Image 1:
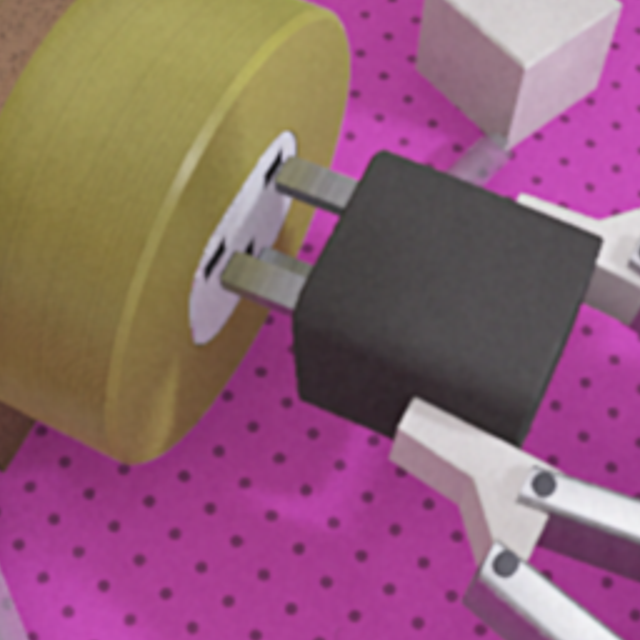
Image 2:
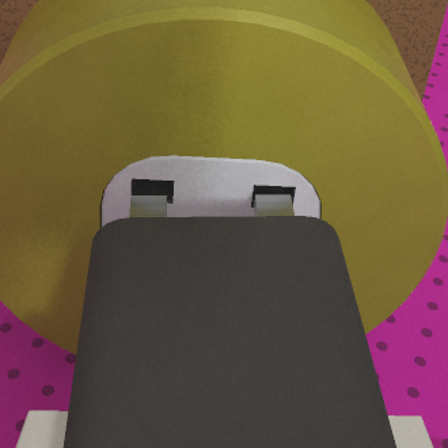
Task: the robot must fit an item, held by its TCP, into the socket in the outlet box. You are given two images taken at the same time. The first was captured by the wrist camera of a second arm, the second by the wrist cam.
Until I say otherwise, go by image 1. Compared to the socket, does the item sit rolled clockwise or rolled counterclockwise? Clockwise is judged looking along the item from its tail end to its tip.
Counterclockwise
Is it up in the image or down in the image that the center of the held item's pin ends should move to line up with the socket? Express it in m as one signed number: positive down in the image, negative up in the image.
0.0000
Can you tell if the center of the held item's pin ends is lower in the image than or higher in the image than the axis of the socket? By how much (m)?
0.0000 m
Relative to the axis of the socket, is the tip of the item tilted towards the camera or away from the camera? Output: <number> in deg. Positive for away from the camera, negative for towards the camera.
+0.2
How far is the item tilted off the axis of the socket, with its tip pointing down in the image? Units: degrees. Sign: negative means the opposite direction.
+2.3
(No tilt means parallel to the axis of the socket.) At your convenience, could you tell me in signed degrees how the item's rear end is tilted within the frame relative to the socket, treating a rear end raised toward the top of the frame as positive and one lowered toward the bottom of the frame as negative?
+2.3°
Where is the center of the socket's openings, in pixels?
(245, 240)
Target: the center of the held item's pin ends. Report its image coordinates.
(257, 244)
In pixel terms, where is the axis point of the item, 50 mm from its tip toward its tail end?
(506, 347)
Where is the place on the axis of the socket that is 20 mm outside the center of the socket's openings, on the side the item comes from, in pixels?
(341, 283)
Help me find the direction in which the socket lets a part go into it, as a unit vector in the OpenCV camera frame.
[-0.89, -0.43, 0.16]
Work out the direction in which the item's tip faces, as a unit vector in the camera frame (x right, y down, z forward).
[-0.90, -0.39, 0.17]
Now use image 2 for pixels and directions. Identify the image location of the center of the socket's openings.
(209, 232)
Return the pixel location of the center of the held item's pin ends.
(209, 241)
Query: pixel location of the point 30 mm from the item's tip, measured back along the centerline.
(217, 384)
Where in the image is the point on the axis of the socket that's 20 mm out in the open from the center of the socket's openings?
(209, 319)
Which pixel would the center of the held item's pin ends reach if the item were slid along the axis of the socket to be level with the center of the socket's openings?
(209, 232)
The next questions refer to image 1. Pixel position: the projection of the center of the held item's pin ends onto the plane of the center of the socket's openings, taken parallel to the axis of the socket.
(245, 239)
